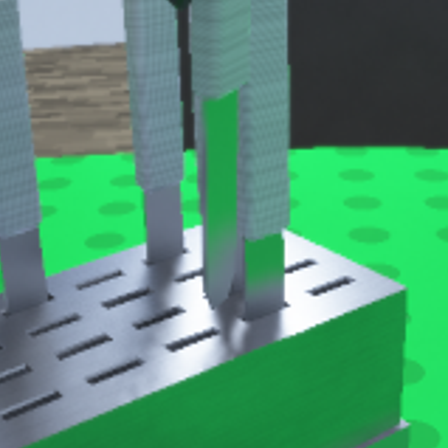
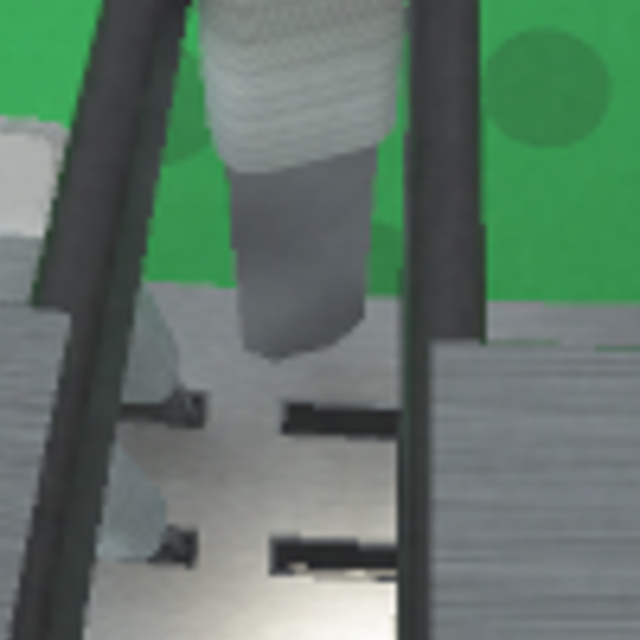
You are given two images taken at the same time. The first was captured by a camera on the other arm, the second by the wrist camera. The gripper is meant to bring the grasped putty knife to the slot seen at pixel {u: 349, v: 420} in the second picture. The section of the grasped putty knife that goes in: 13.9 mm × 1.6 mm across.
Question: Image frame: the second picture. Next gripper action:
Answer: Swing the grasped putty knife's tail end 7° down in the image, pivoting on its tip. Turn it 20° clockwise, as seen from its tail end. Shift the grasped putty knife 5 mm right and 6 mm down in the image. Then guide it straight in.
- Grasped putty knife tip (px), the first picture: (219, 303)
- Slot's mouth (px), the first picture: (192, 339)
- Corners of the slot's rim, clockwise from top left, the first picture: (165, 346), (212, 328), (219, 332), (173, 351)
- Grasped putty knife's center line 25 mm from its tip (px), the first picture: (219, 224)
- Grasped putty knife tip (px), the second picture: (303, 350)
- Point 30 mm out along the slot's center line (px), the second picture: (344, 373)
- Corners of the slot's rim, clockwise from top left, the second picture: (283, 401), (416, 408), (415, 437), (282, 430)
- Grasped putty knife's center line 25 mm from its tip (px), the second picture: (302, 276)
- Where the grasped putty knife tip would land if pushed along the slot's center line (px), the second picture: (307, 370)
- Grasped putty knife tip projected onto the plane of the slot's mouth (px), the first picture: (221, 341)
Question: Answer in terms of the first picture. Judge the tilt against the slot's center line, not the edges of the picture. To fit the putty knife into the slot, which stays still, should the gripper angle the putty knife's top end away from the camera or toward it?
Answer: Angle the top end 7 degrees away from the camera.
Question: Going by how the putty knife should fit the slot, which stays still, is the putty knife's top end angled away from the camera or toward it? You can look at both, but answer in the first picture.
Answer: The top end is angled 7 degrees toward the camera.
